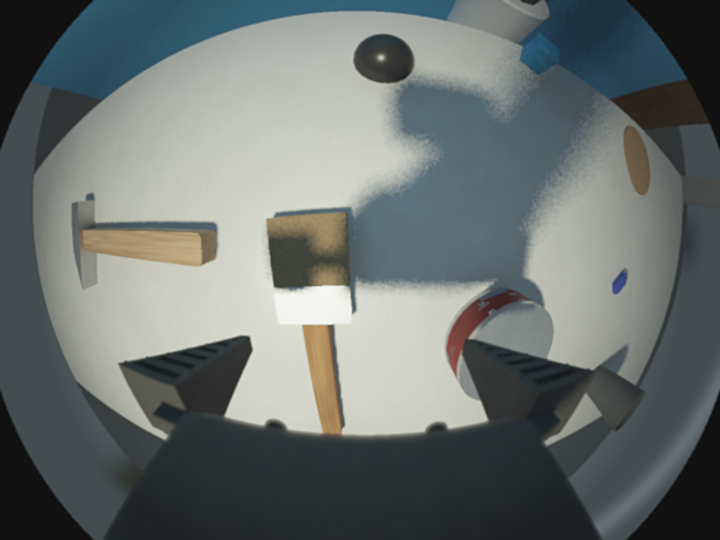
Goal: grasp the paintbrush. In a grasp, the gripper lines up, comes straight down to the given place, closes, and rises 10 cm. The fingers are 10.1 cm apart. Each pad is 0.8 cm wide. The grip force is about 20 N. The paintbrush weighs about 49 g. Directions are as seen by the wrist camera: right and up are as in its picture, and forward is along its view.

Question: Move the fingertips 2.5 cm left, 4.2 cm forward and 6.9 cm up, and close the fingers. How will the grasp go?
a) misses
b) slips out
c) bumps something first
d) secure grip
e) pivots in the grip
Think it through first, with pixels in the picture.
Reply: Open fingertips: [245, 219] and [398, 218]
Their height above the table: 0.5 cm
Way in: clear.
The fingers overlap it by 0.7 cm from their tips.
Width at the pads: 4.9 cm
Once gripped, the pads press on it head-on.
Weight: about 49 g
Center of mass: [316, 326], 7.5 cm horizontally from the middle of where it's gripped
The pads can hold that.
Answer: d

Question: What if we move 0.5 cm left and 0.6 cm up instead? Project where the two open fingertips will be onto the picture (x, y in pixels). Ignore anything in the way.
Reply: [242, 330] and [454, 335]

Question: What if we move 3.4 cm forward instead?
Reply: [275, 327] and [440, 330]

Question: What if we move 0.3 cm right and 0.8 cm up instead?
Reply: [255, 326] and [469, 329]

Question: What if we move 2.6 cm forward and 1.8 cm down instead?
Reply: [273, 359] and [442, 362]
